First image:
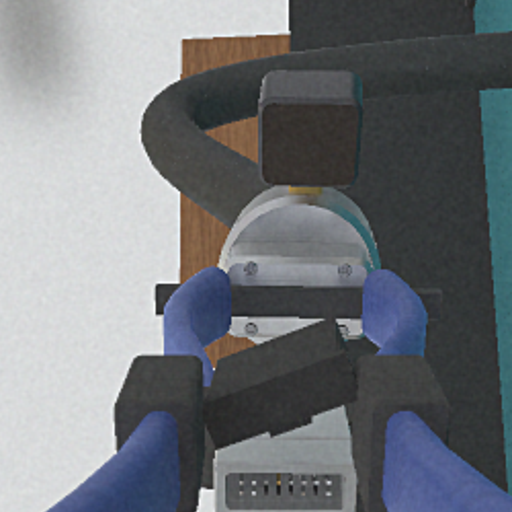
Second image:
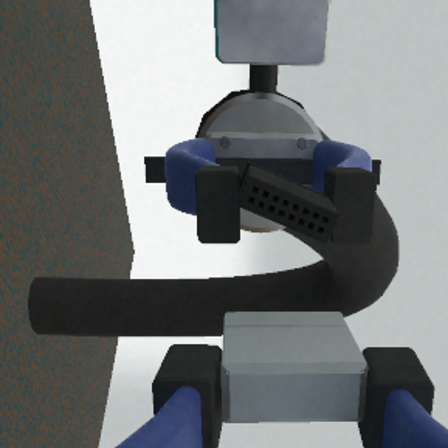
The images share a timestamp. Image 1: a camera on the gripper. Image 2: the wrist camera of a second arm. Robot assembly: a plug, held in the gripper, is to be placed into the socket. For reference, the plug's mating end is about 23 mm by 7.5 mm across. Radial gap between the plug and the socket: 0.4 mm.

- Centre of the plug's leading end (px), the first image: [282, 356]
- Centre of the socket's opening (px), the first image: [285, 491]
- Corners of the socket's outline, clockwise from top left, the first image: [225, 473], [345, 473], [344, 510], [225, 509]
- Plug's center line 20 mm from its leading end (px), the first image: [279, 395]
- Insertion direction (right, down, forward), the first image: [0.02, -0.37, 0.93]
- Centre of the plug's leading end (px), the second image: [288, 210]
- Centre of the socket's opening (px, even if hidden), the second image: [283, 336]
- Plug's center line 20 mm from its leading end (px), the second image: [285, 196]
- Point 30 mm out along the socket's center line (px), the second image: [276, 301]
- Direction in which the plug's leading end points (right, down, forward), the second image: [0.03, 0.42, -0.91]
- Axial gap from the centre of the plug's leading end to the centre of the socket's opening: 3 mm
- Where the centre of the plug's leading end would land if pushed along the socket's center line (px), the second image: [289, 212]
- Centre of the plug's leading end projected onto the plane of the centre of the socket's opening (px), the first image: [281, 350]
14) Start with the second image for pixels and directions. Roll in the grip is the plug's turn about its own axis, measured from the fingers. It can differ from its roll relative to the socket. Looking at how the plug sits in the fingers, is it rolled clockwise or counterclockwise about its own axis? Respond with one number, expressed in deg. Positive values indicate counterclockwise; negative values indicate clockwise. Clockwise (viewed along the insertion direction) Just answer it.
22
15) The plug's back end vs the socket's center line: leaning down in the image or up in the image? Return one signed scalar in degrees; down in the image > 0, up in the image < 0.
-2
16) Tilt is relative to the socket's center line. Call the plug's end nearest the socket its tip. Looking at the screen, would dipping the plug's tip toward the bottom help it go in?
No
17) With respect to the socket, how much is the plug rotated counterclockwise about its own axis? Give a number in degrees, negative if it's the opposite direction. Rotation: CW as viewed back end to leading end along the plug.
22
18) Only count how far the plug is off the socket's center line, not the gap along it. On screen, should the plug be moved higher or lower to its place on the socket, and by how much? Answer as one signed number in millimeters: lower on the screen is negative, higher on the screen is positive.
-30 mm
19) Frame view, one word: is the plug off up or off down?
up
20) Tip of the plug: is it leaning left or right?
Left.
